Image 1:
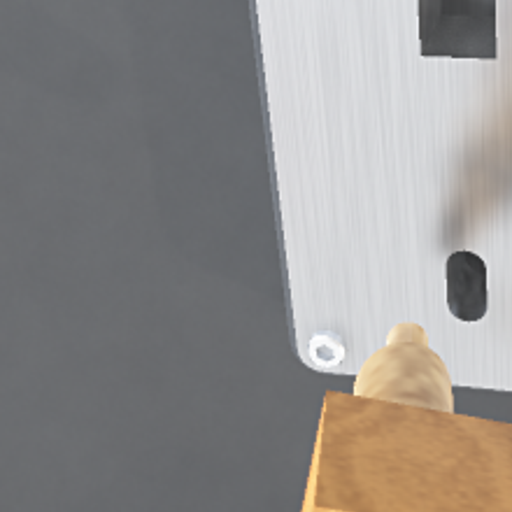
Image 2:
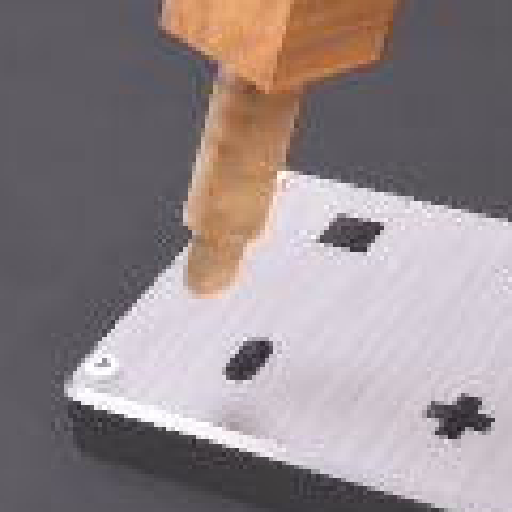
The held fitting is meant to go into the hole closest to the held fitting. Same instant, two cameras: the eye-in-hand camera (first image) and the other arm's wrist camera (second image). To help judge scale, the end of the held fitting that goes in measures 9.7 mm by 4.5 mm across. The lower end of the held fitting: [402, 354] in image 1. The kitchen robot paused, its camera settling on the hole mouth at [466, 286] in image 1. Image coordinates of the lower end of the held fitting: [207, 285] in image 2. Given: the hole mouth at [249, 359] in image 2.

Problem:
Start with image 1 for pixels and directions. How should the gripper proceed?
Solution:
Swing the held fitting's back end 9° left and 16° away from the camera, pivoting on its tip. Turn it 13° counterclockwise, as seen from its back end. Shift the held fitting 4.0 mm right and 2.8 mm towards the camera. Then slide it straight in.
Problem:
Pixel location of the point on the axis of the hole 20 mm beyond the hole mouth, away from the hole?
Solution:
[428, 391]
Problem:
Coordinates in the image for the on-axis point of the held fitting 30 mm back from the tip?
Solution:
[401, 483]
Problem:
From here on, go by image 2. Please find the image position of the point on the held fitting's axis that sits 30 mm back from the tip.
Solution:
[259, 84]
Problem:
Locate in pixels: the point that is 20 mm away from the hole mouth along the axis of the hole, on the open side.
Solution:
[237, 240]
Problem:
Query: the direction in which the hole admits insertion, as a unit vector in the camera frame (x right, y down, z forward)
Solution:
[0.07, 0.68, 0.73]
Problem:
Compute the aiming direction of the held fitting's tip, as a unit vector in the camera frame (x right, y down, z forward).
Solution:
[-0.24, 0.72, 0.65]
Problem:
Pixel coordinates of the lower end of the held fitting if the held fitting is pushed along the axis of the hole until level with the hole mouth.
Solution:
[215, 356]
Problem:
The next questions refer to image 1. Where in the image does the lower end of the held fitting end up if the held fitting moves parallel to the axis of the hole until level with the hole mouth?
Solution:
[427, 292]
